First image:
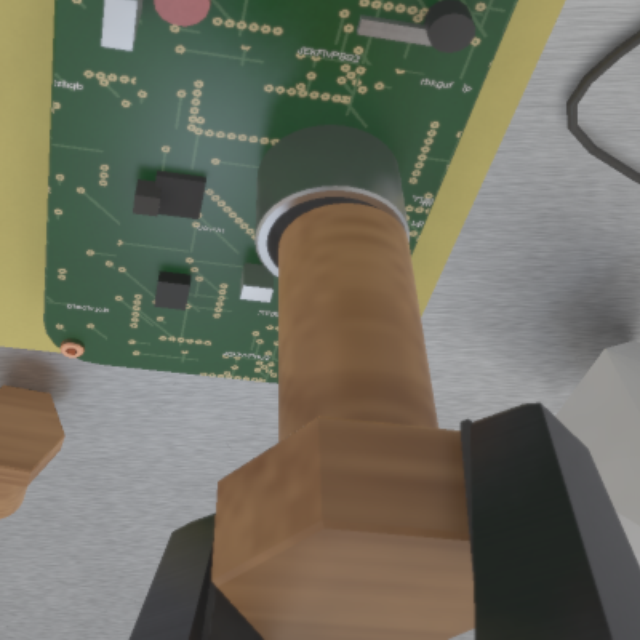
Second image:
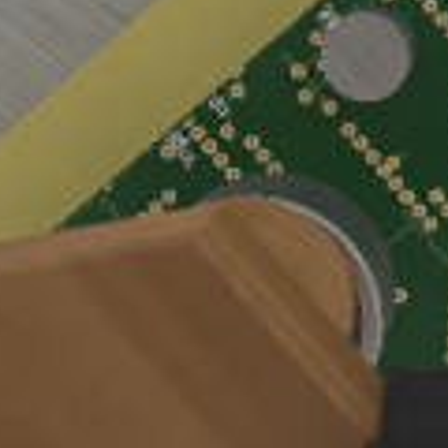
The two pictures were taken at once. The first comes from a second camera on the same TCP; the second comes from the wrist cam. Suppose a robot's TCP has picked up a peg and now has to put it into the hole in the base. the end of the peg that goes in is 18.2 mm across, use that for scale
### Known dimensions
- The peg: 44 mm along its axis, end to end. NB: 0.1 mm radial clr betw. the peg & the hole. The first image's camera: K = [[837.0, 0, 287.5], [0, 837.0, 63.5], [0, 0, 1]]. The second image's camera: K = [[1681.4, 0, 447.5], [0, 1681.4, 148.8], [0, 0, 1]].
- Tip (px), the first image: (343, 249)
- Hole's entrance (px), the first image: (332, 243)
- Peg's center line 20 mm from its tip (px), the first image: (353, 376)
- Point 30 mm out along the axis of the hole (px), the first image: (345, 450)
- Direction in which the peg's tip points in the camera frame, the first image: [-0.01, -0.59, 0.81]
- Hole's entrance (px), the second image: (254, 323)
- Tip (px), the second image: (246, 303)
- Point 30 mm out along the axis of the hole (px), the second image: (176, 434)
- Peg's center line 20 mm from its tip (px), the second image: (197, 367)
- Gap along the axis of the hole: 0.2 mm
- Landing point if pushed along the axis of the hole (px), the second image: (246, 302)
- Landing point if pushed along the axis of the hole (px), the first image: (343, 248)

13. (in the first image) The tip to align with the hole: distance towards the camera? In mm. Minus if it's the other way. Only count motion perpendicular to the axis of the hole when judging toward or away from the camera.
1.1

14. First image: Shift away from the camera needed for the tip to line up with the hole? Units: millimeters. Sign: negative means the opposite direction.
-1.1
